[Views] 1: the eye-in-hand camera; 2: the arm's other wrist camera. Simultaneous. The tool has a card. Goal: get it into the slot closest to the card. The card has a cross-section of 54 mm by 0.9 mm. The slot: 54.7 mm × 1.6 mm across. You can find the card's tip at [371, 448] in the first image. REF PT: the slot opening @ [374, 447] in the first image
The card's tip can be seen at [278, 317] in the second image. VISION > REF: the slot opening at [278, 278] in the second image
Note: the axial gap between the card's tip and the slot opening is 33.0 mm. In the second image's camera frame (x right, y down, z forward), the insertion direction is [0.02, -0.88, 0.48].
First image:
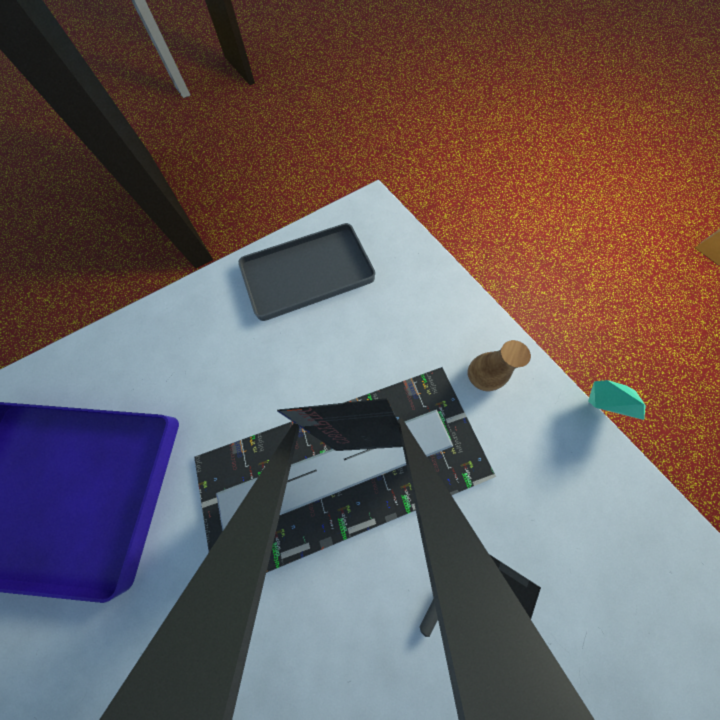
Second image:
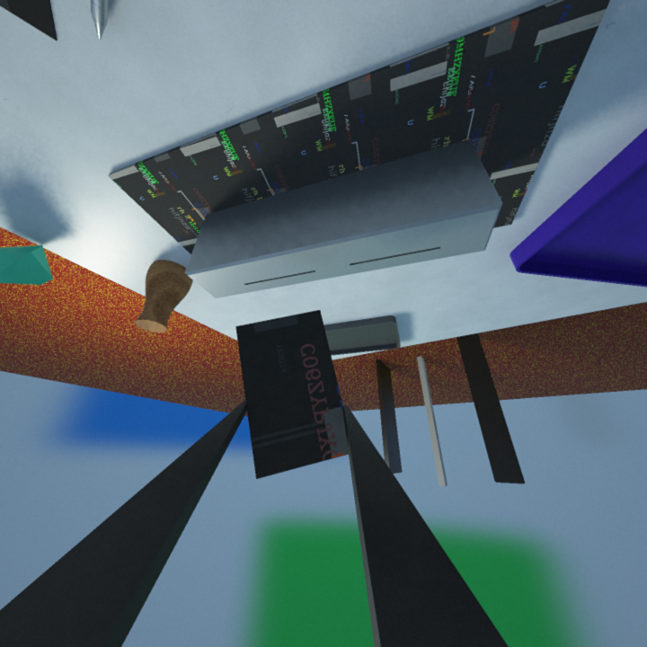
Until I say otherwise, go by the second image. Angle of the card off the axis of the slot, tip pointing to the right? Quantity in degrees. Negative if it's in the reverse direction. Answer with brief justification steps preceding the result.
Tip at [278, 317]
50 mm back along its center line: [293, 397]
If it were straight, that would be at [269, 398]
The difference has a component of 25.4 px to the right
At about 1.8 px/mm, that's 25.4 / 1.8 = 14.1 mm
Its back end leans asin(14.1 / 50) = 16° that way, so its tip points to the left
Answer: -16
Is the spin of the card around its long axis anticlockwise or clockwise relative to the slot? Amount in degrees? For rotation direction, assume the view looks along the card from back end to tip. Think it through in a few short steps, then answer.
Across its tip, its midline runs from [238, 325] to [318, 310]
Matched to the slot, that would run from [243, 329] to [316, 306]
So it's rolled about 19° clockwise
Answer: 19° clockwise
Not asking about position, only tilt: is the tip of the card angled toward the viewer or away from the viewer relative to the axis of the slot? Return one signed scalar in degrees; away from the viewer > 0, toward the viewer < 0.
-9
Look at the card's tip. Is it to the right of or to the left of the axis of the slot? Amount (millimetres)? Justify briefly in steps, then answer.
Tip at [278, 317], slot at [278, 278]
Gap along the axis ≈ 33.0 mm
Pushed straight in, it lands at [283, 277]
Its miss has a component of 4.9 px to the right
Scale that way ≈ 1.45 px/mm
Offset = 4.9 / 1.45 = 3.4 mm
Answer: 3.4 mm right
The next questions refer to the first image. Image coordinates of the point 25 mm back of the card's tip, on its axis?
[362, 439]
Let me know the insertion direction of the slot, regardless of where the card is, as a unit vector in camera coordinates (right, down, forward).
[0.01, 0.33, 0.94]
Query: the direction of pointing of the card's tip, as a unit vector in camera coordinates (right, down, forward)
[0.26, 0.50, 0.83]
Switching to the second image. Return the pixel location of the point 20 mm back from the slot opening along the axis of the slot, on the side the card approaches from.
[275, 301]
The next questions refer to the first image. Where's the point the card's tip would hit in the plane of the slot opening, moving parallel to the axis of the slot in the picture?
[370, 449]
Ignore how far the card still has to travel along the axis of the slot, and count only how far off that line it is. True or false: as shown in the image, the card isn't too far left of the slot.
False
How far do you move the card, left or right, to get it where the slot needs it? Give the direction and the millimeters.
3.6 mm right
